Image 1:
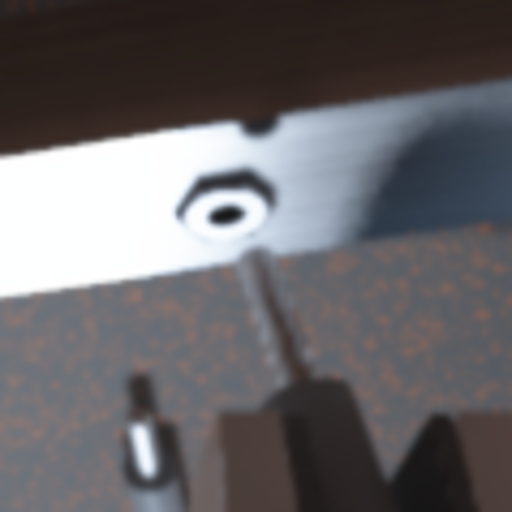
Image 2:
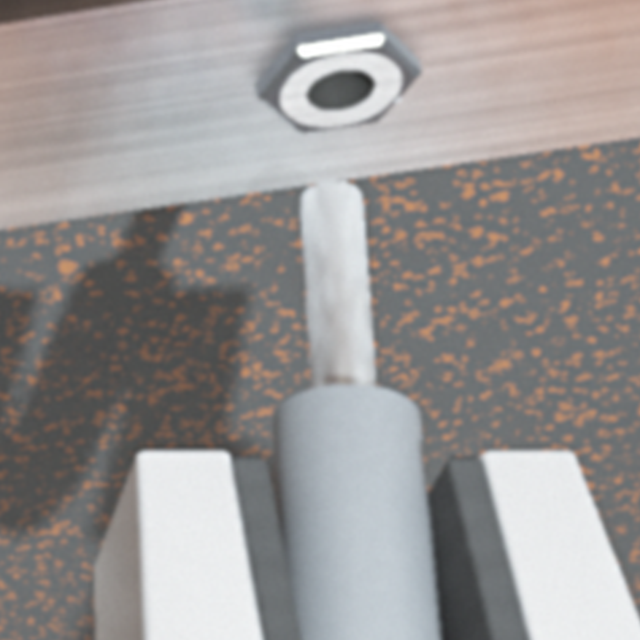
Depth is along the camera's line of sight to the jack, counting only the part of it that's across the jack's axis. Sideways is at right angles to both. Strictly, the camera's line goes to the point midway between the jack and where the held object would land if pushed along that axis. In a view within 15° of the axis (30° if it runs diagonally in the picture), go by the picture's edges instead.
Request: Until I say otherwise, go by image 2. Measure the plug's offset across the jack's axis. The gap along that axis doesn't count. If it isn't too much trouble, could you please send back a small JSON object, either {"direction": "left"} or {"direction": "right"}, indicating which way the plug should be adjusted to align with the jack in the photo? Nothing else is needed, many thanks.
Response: {"direction": "right"}

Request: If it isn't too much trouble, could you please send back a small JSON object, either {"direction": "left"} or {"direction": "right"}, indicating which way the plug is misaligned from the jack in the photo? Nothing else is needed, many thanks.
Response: {"direction": "left"}

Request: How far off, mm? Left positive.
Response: 2.2 mm

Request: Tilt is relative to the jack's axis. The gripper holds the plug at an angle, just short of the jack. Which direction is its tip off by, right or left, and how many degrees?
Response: Right, 7 degrees

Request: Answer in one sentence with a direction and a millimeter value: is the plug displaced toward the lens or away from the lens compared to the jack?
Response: It is displaced 1.9 mm away from the lens.
